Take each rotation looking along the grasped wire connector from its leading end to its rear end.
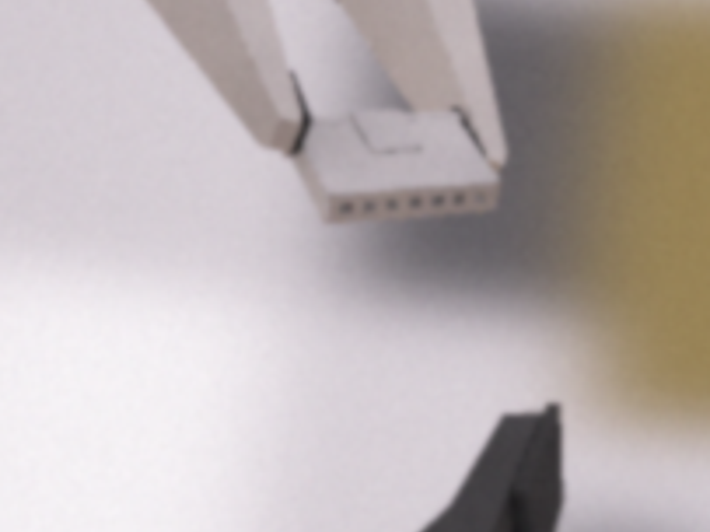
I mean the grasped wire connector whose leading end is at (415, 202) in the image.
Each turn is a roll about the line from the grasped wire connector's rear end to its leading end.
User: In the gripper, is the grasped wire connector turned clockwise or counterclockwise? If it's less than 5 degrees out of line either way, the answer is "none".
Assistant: Counterclockwise
